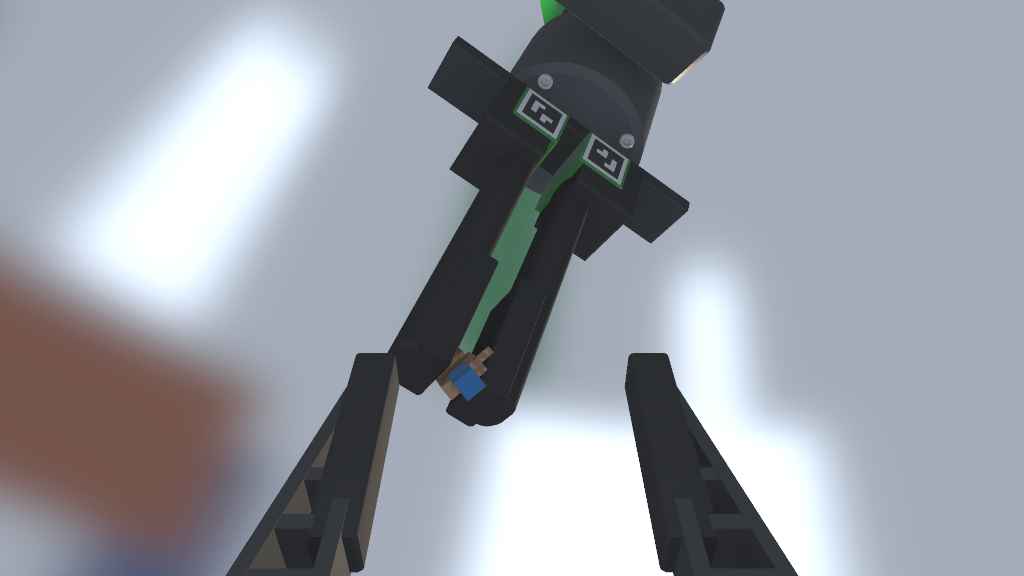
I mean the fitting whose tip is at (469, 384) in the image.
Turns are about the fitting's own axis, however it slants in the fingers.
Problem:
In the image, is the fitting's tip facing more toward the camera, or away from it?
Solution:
toward
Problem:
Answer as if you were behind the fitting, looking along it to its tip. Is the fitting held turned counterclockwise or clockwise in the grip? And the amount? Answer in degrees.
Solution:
18 degrees counterclockwise
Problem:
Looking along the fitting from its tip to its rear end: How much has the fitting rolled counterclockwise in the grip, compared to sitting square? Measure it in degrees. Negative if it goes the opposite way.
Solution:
-18
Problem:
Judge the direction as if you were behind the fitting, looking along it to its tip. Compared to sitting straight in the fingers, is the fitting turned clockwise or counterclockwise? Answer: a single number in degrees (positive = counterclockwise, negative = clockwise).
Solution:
+18
